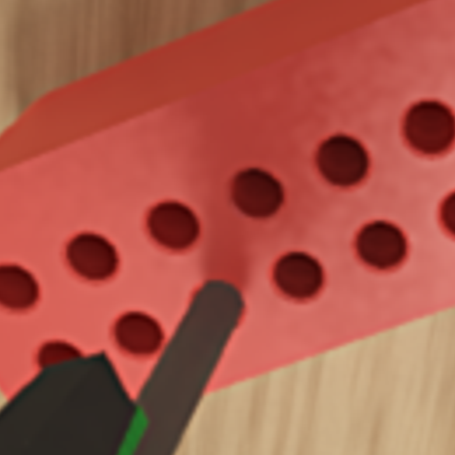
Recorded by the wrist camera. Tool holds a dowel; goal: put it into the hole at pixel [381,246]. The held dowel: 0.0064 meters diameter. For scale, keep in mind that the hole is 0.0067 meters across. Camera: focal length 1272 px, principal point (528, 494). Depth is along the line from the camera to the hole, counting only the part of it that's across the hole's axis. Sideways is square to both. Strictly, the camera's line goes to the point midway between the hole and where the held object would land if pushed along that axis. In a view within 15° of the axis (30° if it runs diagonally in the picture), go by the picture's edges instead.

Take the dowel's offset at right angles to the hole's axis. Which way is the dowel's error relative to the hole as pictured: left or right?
Left
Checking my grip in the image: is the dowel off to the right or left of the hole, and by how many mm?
Left, 17.4 mm
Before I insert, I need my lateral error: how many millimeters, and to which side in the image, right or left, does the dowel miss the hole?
17.4 mm, left
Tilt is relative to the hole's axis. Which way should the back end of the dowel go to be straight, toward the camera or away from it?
Away from the camera, by 2°.
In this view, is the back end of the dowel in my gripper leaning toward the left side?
Yes
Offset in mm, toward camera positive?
-13.0 mm
